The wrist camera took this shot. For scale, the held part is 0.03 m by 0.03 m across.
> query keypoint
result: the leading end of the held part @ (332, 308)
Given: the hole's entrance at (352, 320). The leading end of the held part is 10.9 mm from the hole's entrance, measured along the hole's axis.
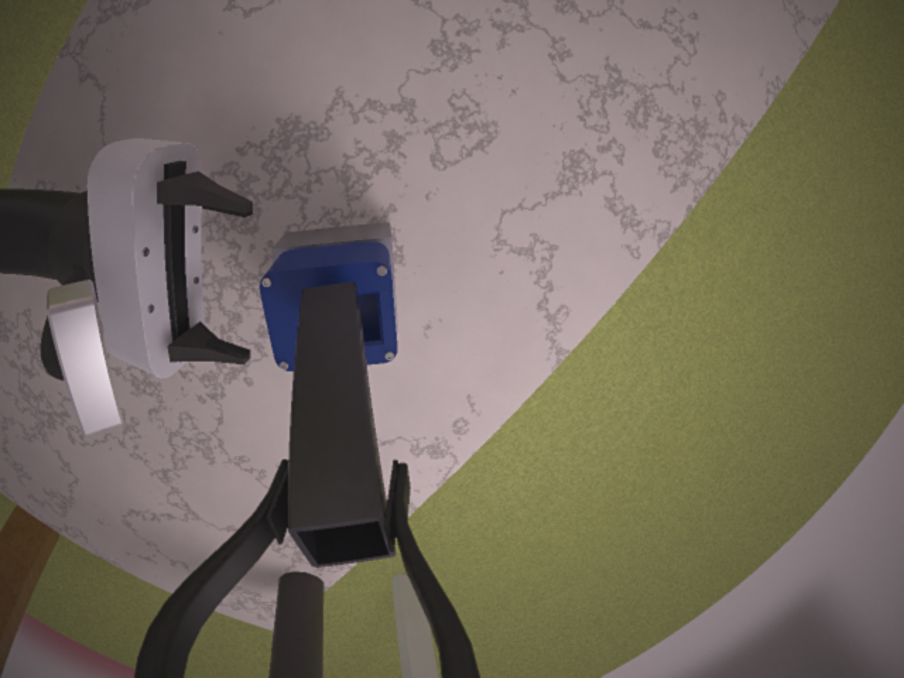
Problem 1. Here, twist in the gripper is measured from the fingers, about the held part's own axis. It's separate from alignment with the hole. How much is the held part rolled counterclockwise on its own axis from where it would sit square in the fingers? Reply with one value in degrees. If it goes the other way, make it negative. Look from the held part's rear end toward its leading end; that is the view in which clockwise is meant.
-1
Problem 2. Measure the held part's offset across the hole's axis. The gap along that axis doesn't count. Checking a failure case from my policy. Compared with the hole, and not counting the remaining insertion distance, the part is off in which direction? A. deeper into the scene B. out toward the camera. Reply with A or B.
B
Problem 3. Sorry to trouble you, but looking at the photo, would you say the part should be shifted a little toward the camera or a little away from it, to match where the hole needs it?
away
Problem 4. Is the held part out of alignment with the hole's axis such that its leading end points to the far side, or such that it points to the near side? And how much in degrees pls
near side, 8°
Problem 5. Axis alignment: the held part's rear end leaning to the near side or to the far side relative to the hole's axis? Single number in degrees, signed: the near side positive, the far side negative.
-8
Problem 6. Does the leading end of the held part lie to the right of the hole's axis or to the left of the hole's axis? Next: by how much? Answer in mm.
left, 13 mm
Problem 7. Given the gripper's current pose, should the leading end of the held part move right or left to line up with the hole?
right
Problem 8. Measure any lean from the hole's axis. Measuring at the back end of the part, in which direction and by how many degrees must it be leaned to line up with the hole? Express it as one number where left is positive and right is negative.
+7°
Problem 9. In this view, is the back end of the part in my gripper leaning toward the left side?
No
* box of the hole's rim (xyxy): [323, 294, 380, 346]
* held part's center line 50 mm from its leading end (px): (333, 366)
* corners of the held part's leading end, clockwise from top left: (300, 289), (355, 281), (362, 326), (311, 334)
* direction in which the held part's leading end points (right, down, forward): [-0.24, -0.57, 0.78]
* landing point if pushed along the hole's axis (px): (334, 301)
